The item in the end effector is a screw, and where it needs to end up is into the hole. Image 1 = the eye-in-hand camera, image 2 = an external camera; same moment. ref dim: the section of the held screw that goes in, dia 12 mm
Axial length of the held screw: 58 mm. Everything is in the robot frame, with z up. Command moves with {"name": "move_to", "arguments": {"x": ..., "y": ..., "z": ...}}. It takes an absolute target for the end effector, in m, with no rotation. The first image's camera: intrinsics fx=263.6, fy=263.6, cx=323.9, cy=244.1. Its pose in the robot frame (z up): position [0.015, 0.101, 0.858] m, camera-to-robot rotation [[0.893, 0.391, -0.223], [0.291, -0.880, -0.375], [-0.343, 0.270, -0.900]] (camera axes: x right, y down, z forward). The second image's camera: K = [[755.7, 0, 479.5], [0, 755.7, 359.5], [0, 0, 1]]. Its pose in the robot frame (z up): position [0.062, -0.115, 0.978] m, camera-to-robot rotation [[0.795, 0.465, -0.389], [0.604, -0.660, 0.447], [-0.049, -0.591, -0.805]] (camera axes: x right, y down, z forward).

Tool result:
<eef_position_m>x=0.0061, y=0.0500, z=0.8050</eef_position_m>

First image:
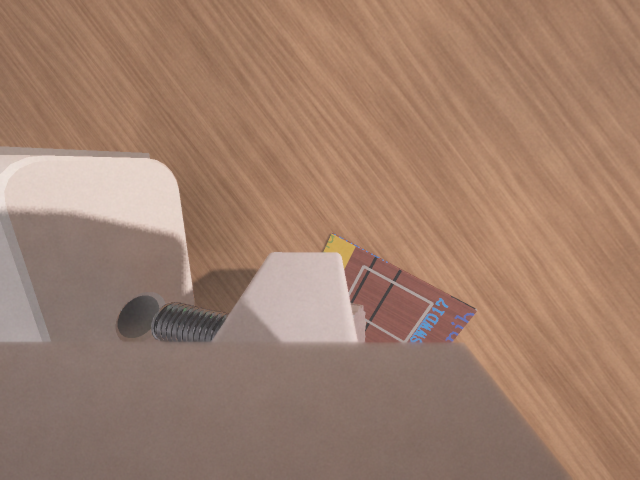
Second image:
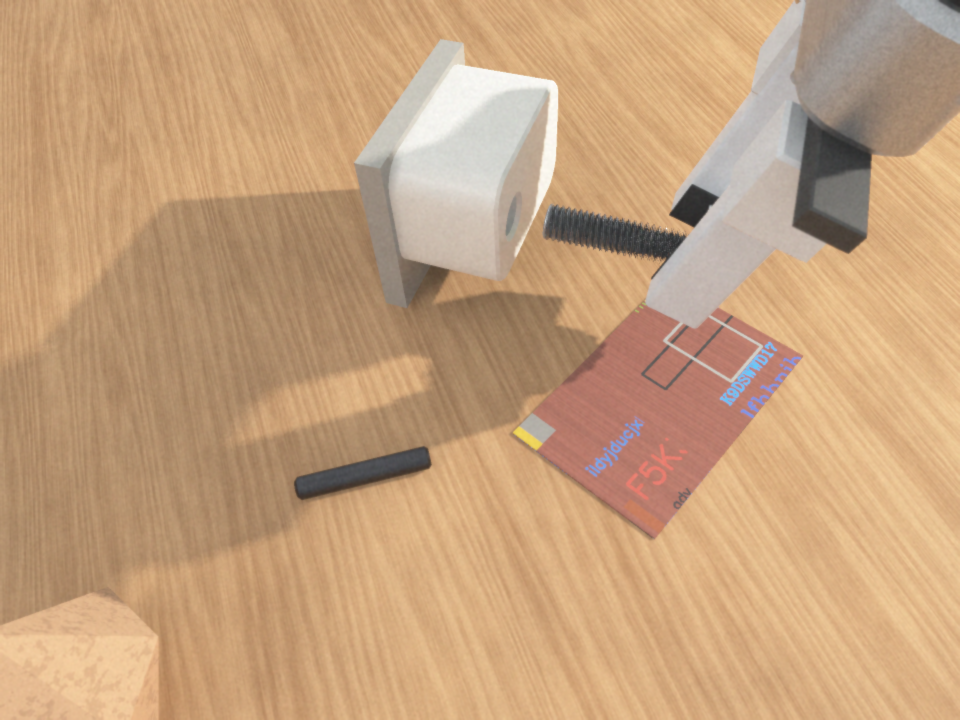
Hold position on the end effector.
{"name": "move_to", "arguments": {"x": 0.0061, "y": 0.0500, "z": 0.8050}}
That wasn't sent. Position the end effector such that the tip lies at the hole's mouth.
{"name": "move_to", "arguments": {"x": -0.0039, "y": 0.0456, "z": 0.8051}}
